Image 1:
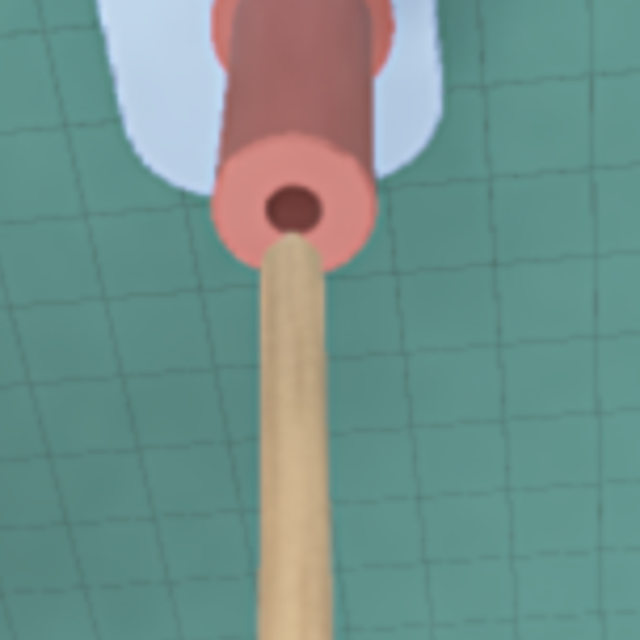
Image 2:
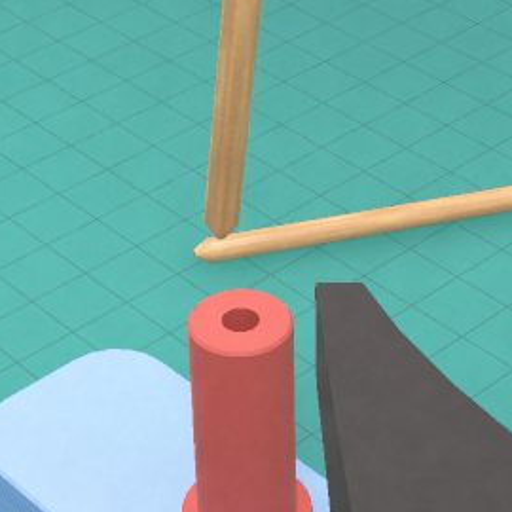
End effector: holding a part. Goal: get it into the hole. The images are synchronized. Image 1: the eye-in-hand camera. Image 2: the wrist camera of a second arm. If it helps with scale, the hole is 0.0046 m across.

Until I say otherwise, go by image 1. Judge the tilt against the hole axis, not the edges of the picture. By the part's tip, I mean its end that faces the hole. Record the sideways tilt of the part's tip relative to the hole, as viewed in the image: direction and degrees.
Left, 2°

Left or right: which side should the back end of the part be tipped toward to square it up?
Left

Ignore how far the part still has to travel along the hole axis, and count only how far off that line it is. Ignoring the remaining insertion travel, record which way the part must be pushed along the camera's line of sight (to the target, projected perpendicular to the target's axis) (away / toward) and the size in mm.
Away, 3.9 mm

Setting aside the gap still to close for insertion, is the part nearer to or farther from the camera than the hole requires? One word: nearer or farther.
nearer

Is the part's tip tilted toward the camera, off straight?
Yes.

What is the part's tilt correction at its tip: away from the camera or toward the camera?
The tip needs 8° away from the camera.

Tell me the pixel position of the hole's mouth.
x=293, y=210

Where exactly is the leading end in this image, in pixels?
x=292, y=238

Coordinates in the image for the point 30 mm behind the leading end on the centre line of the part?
x=295, y=573

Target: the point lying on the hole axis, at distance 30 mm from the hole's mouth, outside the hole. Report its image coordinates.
x=282, y=463

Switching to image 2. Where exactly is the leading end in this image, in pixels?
x=220, y=236

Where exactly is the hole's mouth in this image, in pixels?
x=240, y=319

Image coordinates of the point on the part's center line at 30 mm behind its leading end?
x=240, y=29

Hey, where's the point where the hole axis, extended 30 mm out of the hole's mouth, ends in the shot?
x=232, y=106

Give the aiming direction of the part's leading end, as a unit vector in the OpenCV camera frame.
[-0.09, 0.80, 0.60]

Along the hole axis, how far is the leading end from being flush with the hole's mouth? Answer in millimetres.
10.0 mm

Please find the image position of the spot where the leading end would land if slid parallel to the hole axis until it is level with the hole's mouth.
x=223, y=303

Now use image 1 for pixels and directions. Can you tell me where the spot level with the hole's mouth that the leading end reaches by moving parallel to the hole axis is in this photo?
x=295, y=166

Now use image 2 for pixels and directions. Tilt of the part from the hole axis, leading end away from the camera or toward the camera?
Away

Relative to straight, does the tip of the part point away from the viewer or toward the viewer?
away
